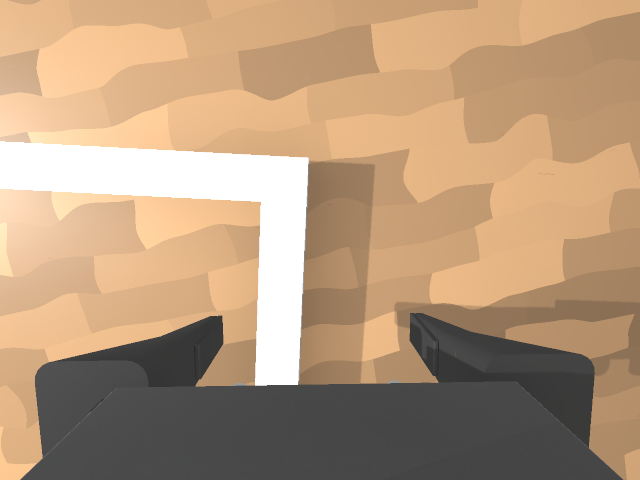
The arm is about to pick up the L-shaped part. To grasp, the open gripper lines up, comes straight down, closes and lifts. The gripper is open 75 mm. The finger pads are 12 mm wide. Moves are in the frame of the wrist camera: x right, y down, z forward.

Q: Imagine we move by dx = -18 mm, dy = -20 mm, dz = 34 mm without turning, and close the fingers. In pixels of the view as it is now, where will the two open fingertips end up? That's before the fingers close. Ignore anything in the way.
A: (204, 272) and (355, 270)

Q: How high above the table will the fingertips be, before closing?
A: 21 mm

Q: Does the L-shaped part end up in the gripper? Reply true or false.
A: true

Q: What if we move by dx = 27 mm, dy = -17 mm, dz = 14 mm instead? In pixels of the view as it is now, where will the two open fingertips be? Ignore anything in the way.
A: (292, 281) and (462, 279)

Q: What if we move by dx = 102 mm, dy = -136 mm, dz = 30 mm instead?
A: (451, 34) and (604, 33)

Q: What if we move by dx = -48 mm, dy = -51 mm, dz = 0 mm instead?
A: (104, 203) and (291, 201)

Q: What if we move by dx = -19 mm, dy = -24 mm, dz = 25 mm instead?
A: (196, 265) and (355, 263)

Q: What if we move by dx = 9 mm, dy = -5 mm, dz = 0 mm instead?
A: (244, 317) and (430, 314)

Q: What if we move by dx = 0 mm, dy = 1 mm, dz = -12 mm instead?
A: (214, 339) and (417, 336)

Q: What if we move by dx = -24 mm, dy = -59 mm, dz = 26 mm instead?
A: (187, 191) and (345, 190)
